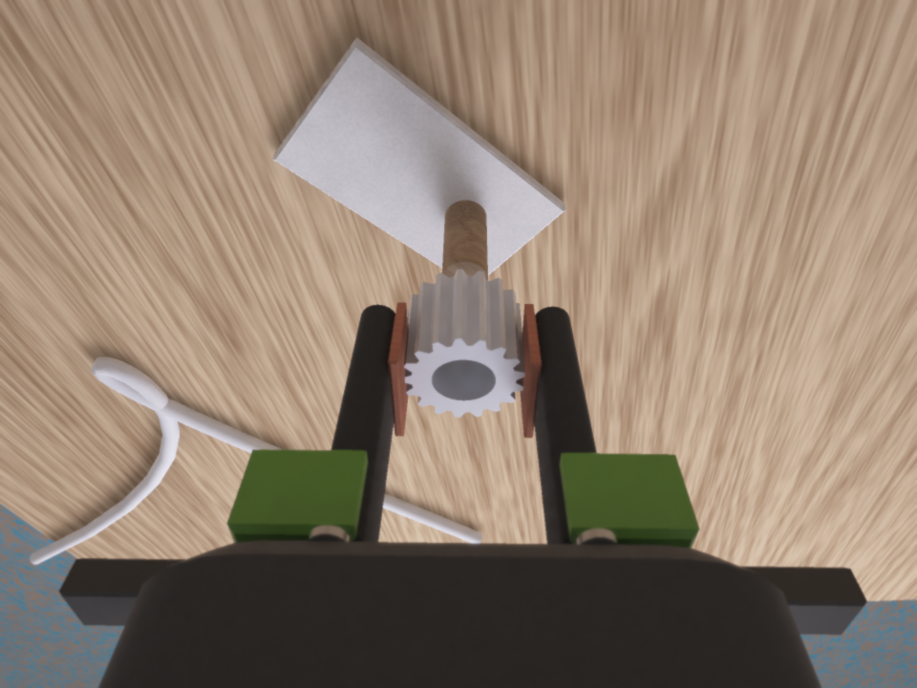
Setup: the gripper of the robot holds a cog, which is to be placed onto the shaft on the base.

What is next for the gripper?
It's lined up and straight, so slide it straight on.
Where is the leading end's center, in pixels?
(464, 311)
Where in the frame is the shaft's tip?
(464, 279)
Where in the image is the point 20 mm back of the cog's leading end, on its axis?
(463, 379)
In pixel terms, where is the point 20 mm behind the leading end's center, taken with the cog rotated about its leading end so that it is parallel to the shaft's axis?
(463, 379)
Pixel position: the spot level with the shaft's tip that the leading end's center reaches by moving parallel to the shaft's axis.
(464, 278)
